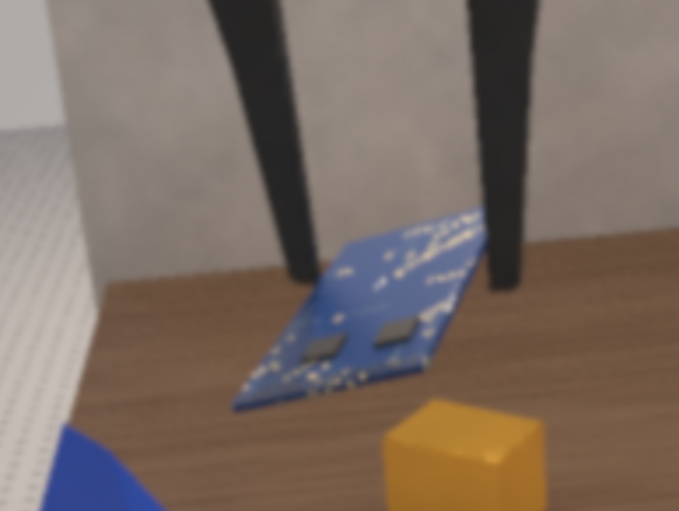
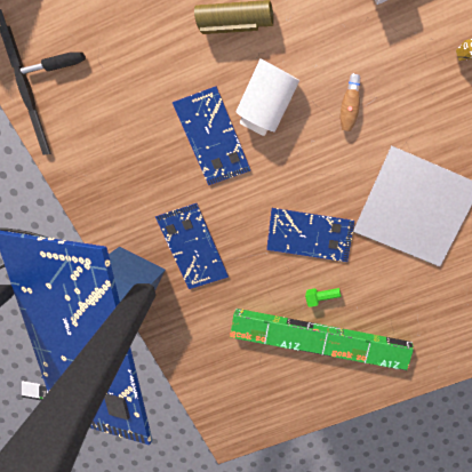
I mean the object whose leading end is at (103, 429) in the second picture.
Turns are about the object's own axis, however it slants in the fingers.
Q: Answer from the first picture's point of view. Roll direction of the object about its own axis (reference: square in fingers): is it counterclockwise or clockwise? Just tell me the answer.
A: Counterclockwise
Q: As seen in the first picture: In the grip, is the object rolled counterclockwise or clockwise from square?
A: Counterclockwise
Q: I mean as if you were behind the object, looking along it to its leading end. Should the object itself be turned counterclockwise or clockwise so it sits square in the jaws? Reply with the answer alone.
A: Counterclockwise
